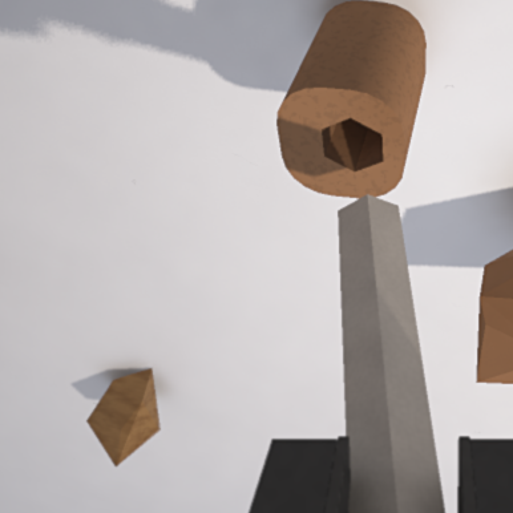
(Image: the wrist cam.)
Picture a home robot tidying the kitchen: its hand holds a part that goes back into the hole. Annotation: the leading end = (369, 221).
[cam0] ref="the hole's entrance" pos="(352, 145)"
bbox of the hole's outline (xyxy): [321, 119, 383, 170]
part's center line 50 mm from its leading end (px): (388, 425)
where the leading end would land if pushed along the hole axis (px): (384, 162)
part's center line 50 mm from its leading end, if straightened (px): (311, 440)
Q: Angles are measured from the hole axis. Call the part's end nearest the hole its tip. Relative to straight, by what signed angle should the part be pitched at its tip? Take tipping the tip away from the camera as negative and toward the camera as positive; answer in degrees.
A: +8.9°
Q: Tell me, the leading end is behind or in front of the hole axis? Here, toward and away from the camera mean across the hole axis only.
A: behind
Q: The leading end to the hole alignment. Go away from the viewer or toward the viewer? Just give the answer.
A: toward
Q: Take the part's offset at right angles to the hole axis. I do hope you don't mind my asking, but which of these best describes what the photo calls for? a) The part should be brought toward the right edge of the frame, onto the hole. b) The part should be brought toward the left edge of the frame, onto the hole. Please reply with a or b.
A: b
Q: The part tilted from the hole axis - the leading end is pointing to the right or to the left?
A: left
